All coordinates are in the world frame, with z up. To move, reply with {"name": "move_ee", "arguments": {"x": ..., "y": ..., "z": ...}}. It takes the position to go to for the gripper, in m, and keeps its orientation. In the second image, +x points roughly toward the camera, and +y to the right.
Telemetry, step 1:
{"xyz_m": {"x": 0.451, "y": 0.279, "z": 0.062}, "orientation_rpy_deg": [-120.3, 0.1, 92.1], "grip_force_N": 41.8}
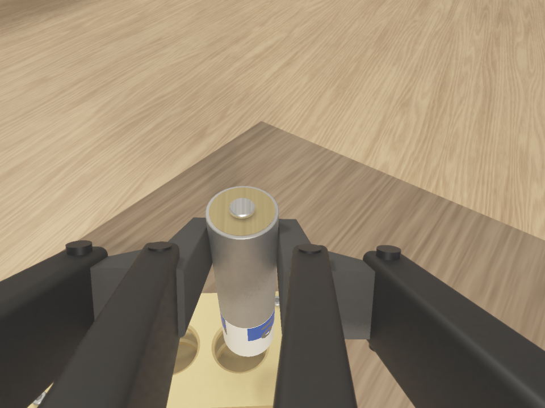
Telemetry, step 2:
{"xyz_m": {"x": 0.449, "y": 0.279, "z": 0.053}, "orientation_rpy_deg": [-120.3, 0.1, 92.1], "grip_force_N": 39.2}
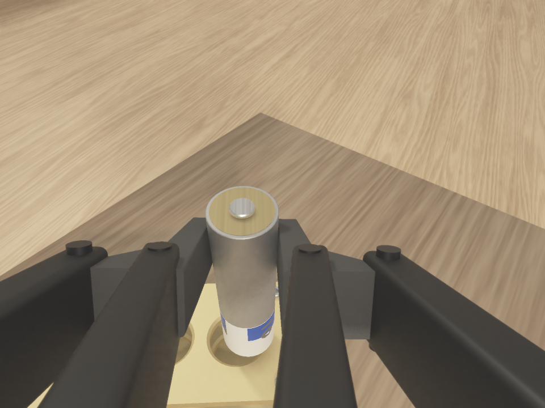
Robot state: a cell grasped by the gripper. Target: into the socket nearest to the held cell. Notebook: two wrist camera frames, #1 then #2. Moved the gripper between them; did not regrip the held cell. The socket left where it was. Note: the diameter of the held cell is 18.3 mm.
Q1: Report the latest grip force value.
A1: 39.2 N
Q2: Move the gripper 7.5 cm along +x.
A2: {"name": "move_ee", "arguments": {"x": 0.524, "y": 0.279, "z": 0.053}}
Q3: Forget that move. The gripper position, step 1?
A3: {"x": 0.451, "y": 0.279, "z": 0.062}
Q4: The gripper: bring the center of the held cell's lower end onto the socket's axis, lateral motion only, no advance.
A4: {"name": "move_ee", "arguments": {"x": 0.448, "y": 0.275, "z": 0.053}}
